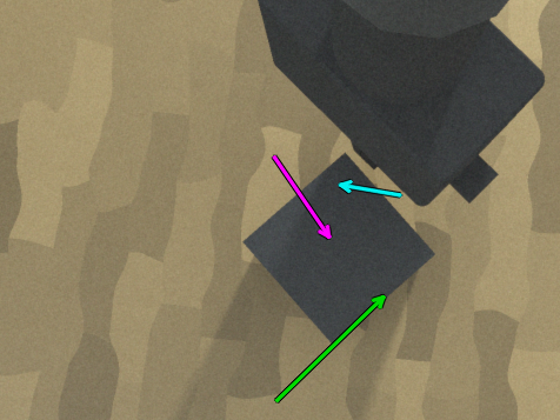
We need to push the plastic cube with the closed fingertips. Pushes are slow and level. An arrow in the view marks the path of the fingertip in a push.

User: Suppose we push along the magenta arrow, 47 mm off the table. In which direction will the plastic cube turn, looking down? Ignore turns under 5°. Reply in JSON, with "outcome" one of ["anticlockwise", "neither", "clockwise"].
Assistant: {"outcome": "neither"}
